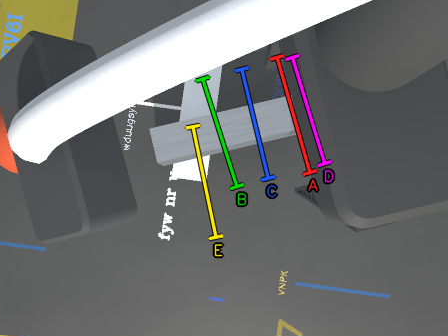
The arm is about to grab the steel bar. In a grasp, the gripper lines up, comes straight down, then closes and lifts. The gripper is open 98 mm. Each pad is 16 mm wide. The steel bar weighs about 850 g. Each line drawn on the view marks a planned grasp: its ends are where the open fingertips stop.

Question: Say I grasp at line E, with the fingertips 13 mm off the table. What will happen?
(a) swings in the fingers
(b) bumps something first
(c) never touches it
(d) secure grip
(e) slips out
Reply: b
